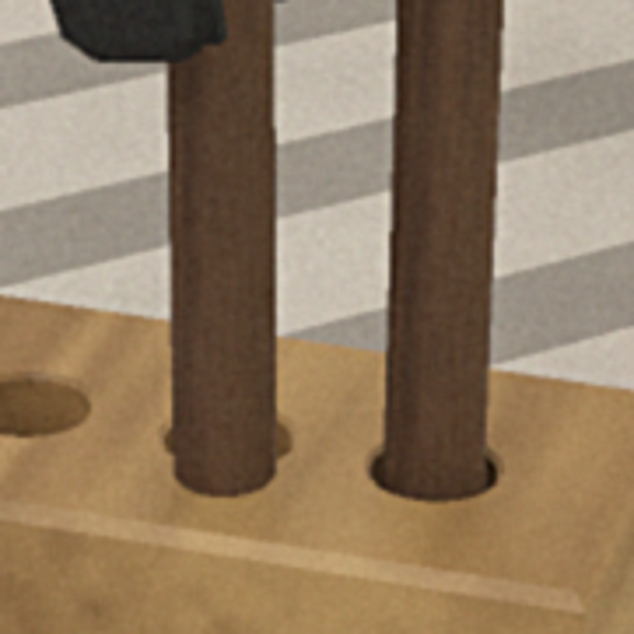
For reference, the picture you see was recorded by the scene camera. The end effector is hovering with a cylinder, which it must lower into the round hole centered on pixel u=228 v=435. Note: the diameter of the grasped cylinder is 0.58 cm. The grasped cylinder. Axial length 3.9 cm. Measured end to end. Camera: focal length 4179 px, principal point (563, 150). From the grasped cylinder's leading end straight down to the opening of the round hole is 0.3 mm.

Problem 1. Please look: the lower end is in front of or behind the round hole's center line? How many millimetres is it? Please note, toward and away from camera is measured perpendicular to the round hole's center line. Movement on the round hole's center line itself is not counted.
In front, 5 mm

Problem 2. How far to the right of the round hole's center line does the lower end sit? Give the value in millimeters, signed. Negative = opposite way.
0

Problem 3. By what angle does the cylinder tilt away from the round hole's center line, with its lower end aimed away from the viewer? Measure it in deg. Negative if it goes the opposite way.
3

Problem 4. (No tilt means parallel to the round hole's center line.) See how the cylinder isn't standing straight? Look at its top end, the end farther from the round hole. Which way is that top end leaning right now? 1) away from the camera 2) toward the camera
2
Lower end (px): (224, 469)
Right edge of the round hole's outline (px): (292, 435)
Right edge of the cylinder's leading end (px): (276, 469)
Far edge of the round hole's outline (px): (229, 404)
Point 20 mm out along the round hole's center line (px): (232, 116)
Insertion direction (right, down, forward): [-0.04, 0.91, 0.42]
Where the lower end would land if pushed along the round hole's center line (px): (224, 474)
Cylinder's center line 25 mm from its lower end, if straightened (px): (229, 62)
